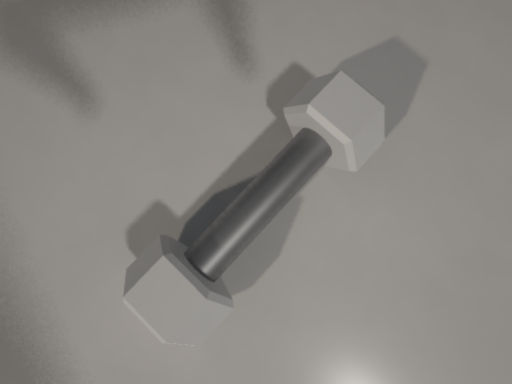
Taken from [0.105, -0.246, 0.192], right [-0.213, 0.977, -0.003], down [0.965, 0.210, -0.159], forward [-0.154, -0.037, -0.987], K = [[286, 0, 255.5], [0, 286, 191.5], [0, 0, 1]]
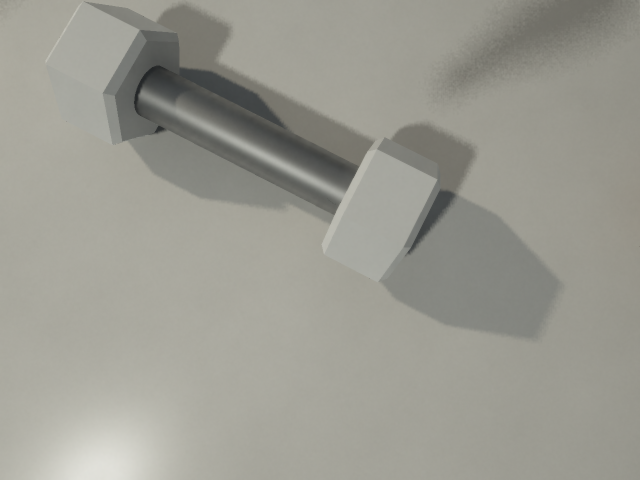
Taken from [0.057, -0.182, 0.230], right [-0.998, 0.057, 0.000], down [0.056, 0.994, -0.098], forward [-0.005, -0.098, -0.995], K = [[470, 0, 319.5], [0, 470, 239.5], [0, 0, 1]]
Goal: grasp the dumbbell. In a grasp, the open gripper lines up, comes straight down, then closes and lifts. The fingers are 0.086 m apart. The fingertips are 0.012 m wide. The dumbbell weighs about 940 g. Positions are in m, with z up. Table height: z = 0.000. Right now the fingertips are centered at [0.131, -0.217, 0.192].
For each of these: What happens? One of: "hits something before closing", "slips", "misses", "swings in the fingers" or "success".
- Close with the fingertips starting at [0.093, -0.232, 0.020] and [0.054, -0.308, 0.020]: success
